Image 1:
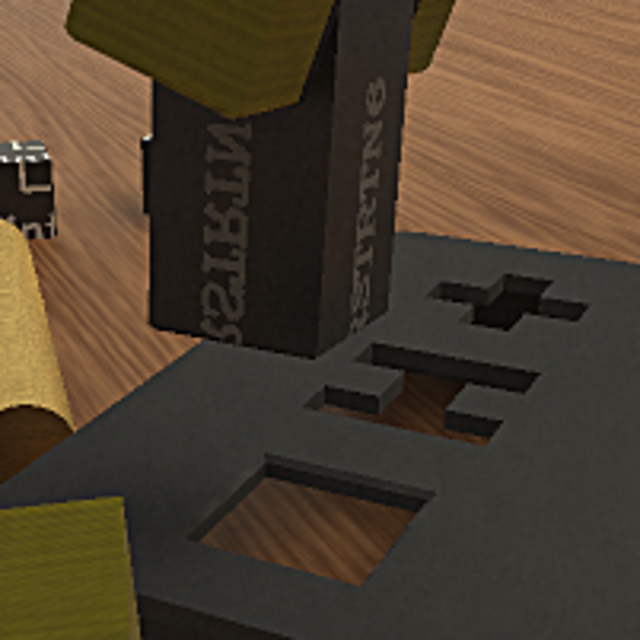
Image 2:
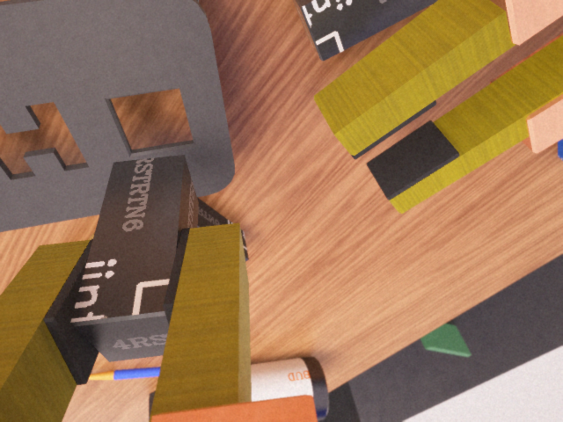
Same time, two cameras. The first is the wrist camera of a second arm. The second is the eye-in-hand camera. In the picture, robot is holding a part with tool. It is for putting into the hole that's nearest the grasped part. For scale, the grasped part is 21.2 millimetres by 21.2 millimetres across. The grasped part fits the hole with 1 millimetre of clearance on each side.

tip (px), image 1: x=270, y=323
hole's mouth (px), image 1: x=308, y=513
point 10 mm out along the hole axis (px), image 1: x=310, y=442
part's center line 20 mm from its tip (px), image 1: x=279, y=152
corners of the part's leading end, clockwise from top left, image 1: x=156, y=330, x=234, y=291, x=379, y=317, x=313, y=360
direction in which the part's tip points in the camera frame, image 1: [-0.03, 0.92, 0.39]
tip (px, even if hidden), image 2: x=159, y=182
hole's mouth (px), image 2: x=154, y=124
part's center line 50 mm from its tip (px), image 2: x=138, y=327
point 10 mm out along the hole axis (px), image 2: x=153, y=141
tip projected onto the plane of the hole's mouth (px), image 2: x=159, y=136
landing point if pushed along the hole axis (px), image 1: x=269, y=505

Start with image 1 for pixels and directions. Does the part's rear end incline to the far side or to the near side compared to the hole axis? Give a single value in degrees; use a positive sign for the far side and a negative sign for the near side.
5

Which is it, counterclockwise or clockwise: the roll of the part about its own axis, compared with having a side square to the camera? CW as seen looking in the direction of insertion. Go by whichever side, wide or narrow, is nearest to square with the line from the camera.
clockwise

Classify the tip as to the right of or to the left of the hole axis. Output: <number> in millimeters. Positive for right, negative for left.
-5.0

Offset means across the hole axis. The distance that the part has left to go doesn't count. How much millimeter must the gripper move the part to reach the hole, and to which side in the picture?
5.0 mm to the right

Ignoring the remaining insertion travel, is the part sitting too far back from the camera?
Yes.

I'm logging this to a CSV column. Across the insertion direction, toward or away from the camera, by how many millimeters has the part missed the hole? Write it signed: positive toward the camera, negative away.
-2.0

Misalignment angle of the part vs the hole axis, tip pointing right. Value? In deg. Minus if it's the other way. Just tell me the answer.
-2

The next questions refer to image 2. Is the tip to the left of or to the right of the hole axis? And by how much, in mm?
right, 1.7 mm

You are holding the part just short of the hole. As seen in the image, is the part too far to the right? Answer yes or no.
Yes
